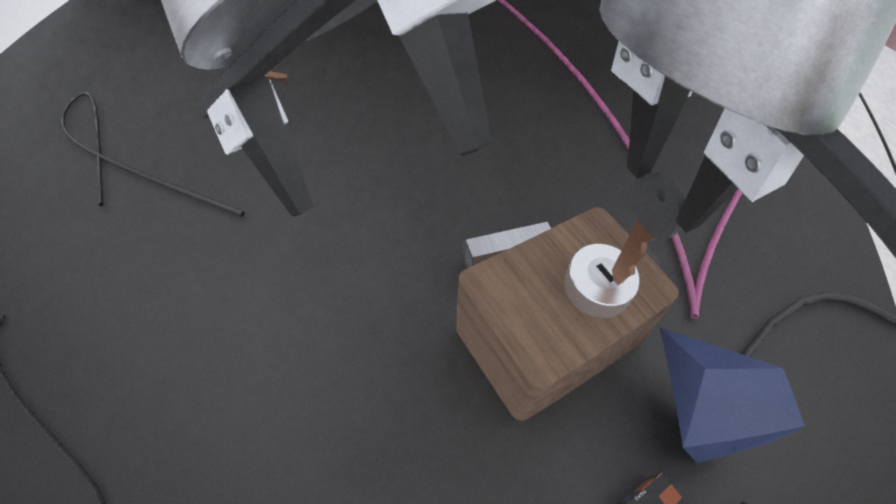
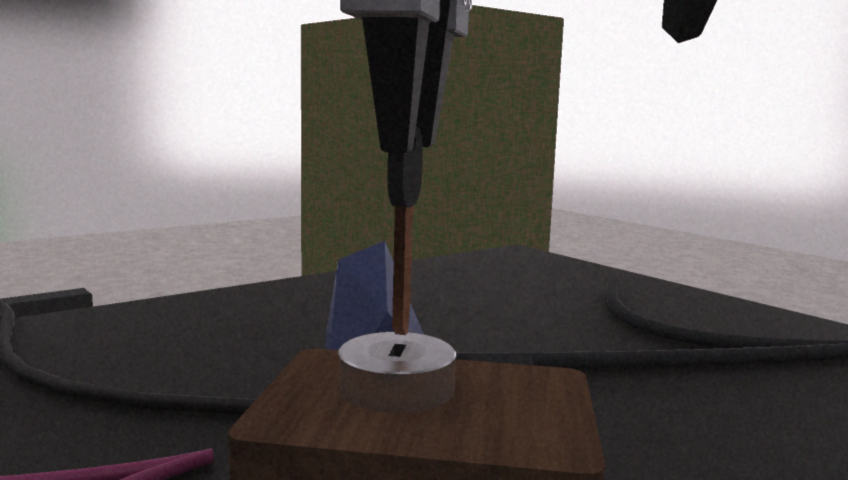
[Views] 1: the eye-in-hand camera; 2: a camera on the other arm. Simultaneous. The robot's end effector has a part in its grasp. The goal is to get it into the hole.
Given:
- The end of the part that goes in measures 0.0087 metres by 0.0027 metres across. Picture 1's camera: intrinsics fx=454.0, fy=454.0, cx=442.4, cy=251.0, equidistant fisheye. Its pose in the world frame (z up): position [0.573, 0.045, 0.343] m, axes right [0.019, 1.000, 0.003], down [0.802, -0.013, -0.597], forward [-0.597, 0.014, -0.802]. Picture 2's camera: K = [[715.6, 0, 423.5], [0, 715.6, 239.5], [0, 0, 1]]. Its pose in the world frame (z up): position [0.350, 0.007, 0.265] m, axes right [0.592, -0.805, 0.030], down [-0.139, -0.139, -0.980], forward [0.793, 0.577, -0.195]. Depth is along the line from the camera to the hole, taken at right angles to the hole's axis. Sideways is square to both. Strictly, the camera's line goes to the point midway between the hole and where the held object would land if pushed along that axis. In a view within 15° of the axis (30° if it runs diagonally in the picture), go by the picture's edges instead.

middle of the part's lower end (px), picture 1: [618, 281]
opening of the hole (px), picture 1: [605, 272]
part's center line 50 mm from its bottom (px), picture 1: [667, 188]
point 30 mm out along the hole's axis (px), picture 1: [630, 222]
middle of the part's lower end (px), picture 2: [401, 333]
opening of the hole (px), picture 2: [397, 350]
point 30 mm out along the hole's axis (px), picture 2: [400, 230]
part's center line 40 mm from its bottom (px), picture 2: [405, 175]
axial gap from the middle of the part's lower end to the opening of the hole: 2.2 mm
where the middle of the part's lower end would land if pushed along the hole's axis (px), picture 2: [401, 341]
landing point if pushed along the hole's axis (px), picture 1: [616, 285]

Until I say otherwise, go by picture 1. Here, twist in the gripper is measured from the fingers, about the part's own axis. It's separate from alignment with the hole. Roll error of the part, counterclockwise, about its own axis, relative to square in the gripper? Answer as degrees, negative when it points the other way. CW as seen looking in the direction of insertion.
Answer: 0

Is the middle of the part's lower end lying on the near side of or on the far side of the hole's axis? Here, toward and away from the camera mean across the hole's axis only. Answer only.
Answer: near side

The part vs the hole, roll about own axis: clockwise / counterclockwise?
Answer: clockwise

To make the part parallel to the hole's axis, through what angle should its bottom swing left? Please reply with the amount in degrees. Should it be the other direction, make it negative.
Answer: 0
